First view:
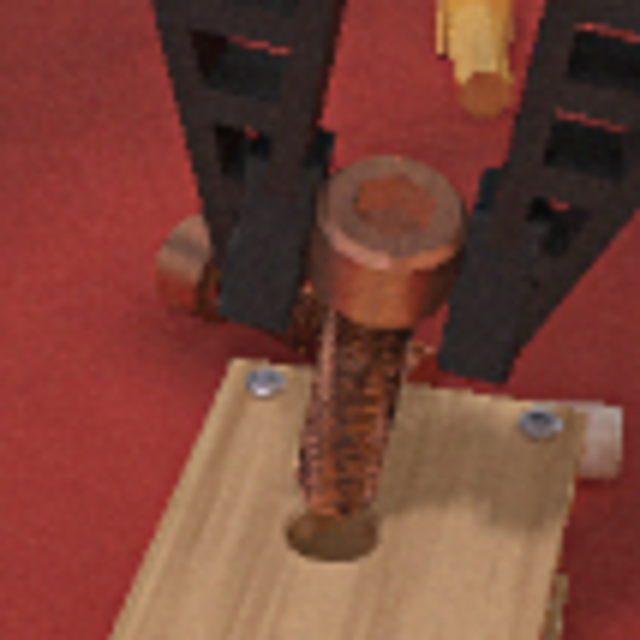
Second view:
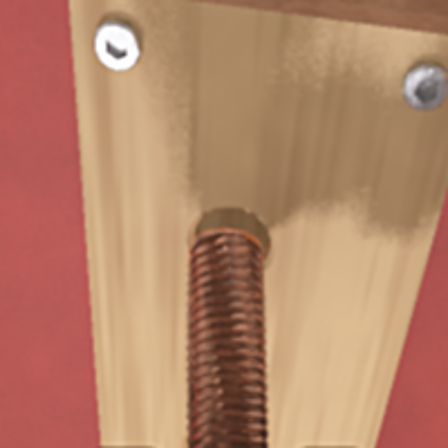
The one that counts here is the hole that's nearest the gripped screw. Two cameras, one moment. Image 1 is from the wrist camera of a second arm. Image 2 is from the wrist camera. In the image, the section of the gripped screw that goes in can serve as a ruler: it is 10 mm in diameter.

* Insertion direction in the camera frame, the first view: [0.00, 0.81, 0.59]
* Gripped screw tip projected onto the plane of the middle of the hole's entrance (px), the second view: (230, 228)
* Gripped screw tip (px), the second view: (225, 250)
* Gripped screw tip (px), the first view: (336, 484)
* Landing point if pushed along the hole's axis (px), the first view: (334, 516)
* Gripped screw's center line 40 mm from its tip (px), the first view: (382, 263)
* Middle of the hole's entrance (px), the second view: (231, 244)
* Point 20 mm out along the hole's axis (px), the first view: (337, 392)
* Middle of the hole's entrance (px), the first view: (333, 529)
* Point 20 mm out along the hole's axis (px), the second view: (210, 345)
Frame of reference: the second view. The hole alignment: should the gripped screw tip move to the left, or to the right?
Right
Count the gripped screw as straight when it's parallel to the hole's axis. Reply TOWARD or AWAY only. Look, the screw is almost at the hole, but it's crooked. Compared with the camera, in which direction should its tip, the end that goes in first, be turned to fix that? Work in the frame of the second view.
AWAY
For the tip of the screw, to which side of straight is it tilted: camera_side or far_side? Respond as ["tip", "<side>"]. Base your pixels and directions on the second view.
["tip", "camera_side"]
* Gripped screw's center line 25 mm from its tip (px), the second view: (227, 421)
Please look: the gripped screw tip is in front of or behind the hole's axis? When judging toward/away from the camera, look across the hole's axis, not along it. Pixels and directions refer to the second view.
In front
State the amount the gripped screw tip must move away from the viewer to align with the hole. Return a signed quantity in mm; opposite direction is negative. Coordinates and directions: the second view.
+3
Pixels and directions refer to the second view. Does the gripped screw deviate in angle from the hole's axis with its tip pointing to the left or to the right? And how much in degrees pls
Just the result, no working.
Left, 10°
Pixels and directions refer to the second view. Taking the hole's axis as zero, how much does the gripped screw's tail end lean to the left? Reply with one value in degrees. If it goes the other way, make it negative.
-10
